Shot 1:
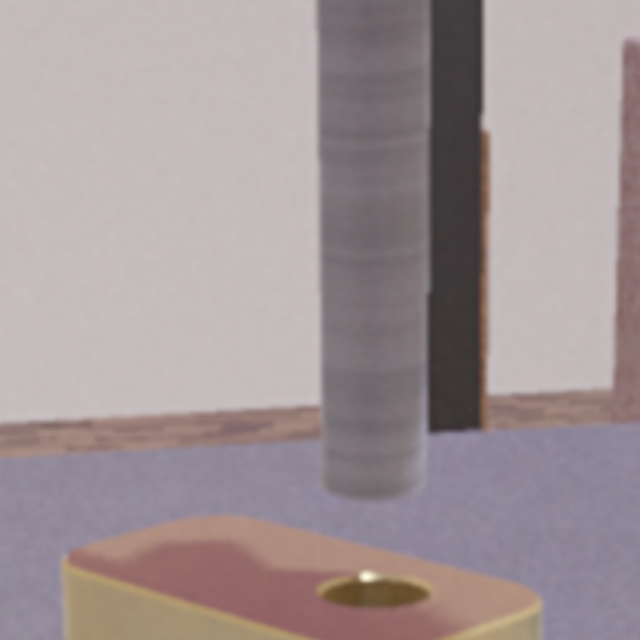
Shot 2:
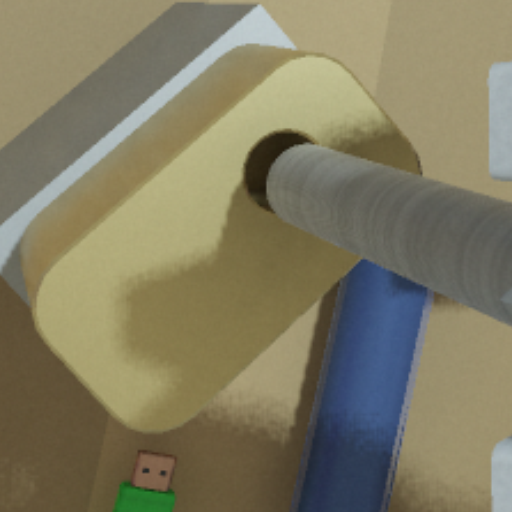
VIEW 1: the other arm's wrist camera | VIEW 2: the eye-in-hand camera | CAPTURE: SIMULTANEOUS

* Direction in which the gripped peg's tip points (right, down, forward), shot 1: [0.08, 0.92, 0.39]
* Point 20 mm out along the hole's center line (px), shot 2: (323, 193)
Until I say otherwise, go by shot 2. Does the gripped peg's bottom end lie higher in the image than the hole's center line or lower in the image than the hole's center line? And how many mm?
0.1 mm lower
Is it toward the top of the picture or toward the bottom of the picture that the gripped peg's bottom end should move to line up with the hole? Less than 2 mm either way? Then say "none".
none
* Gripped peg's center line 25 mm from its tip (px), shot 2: (384, 214)
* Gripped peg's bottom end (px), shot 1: (373, 482)
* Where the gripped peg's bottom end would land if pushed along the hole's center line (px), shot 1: (374, 590)
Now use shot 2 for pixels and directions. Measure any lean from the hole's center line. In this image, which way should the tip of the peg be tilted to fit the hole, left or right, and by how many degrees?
Right, 6 degrees
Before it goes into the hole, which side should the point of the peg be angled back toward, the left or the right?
It should be angled back toward the right.
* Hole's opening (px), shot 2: (286, 173)
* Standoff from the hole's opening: 10.8 mm
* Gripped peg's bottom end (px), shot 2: (305, 185)
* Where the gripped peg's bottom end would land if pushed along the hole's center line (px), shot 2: (286, 174)
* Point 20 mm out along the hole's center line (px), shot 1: (374, 388)
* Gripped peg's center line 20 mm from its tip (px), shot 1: (373, 278)
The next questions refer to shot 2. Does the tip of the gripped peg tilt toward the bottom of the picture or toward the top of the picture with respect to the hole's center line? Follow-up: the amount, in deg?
0°
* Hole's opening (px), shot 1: (375, 590)
